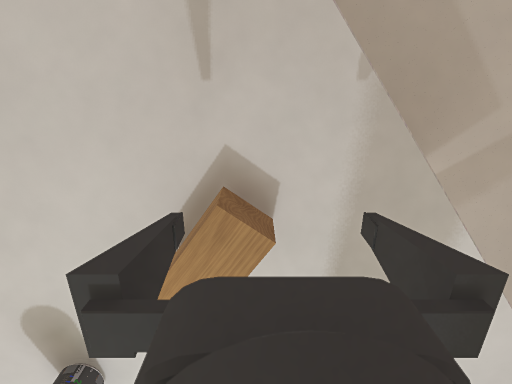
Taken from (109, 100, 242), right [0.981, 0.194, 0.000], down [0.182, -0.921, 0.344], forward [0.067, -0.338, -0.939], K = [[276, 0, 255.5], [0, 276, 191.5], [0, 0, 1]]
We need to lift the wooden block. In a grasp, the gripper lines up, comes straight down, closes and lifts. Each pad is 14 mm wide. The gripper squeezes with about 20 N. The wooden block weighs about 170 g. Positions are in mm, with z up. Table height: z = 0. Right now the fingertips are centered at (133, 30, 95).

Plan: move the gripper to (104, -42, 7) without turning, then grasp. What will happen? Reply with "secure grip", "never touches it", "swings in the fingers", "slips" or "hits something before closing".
secure grip

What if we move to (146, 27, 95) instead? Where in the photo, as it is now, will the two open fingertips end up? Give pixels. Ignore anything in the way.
(204, 230) and (380, 230)

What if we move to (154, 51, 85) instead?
(226, 190) and (399, 190)

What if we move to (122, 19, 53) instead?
(181, 207) and (322, 207)

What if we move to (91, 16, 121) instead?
(85, 254) and (290, 254)

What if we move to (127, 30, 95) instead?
(173, 221) and (352, 221)

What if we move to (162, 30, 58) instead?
(235, 206) and (380, 206)

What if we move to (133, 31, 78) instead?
(190, 208) and (353, 208)

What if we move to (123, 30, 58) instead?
(183, 196) and (329, 196)
